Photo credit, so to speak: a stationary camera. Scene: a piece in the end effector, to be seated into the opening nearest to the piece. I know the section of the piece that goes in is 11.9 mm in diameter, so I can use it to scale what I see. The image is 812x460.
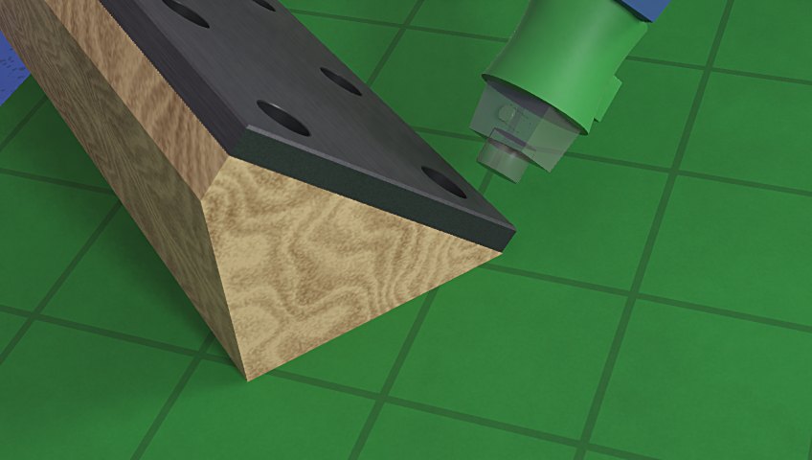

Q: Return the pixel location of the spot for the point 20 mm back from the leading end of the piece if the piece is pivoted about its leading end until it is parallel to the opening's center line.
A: (542, 105)
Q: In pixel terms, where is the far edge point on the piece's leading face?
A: (495, 174)
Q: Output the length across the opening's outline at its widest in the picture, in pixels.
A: 54
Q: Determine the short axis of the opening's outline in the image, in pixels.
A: 11
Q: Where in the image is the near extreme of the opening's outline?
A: (441, 186)
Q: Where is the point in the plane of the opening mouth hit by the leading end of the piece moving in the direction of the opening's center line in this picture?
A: (475, 202)
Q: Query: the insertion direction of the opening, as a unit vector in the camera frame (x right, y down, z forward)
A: [-0.54, 0.80, 0.24]
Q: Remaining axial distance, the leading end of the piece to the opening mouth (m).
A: 0.009 m
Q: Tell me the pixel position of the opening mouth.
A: (444, 182)
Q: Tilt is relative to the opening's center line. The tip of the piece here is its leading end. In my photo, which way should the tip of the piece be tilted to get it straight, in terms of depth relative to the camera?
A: Away from the camera
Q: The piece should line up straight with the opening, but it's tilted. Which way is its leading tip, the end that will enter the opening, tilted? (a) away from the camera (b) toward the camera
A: b
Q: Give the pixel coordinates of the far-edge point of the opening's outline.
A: (447, 177)
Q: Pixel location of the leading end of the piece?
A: (496, 172)
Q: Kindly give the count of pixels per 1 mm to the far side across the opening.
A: 0.8
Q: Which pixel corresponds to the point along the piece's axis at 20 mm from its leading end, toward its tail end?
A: (536, 101)
